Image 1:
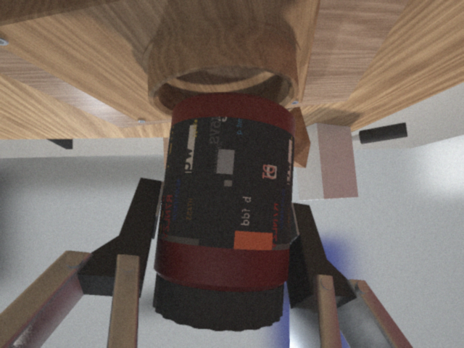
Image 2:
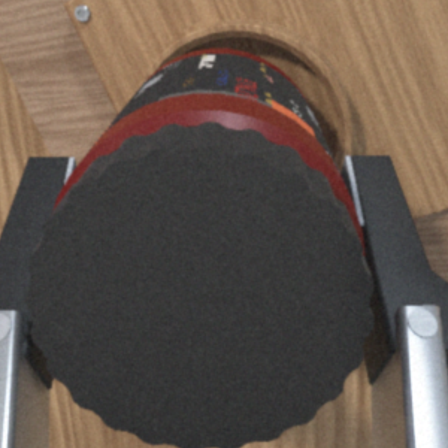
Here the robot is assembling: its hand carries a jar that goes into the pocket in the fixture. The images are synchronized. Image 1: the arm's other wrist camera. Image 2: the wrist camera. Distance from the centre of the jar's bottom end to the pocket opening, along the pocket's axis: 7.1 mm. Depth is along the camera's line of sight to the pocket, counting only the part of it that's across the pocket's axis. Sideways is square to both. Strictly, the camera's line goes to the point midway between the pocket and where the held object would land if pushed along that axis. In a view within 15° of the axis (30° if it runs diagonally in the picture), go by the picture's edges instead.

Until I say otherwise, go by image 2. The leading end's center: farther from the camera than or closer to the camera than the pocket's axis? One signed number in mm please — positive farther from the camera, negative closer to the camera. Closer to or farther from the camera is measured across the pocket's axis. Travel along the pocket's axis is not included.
2.0

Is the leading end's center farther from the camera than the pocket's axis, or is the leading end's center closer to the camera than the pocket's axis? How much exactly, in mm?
2.0 mm farther

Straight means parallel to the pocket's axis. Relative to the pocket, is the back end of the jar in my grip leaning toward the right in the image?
Yes

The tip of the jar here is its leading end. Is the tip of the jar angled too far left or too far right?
Too far left
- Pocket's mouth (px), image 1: (224, 102)
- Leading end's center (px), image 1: (234, 117)
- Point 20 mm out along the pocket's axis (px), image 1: (226, 145)
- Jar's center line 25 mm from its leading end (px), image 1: (229, 171)
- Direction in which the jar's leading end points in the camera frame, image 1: [0.08, -0.98, 0.15]
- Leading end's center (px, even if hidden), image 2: (219, 143)
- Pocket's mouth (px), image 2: (237, 136)
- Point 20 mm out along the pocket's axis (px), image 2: (225, 158)
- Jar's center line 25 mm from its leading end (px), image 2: (215, 174)
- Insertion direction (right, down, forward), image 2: [0.18, -0.26, 0.95]
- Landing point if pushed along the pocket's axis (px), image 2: (224, 135)
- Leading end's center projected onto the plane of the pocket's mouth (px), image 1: (233, 102)

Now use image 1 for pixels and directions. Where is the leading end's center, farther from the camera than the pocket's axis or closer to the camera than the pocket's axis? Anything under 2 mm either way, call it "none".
none
